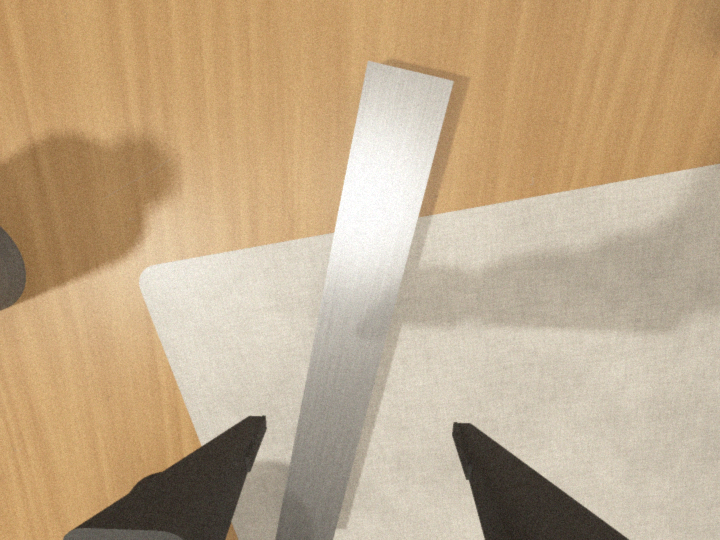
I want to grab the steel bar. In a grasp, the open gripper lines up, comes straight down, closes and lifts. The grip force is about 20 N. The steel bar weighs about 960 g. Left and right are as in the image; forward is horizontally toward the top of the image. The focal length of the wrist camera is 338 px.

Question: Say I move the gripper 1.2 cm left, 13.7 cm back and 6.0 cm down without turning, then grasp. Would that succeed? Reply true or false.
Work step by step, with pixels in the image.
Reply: Open fingertips: (291, 527) and (395, 531)
Their height above the table: 0.3 cm
Way in: a finger hits the steel bar at (287, 538).
Answer: false
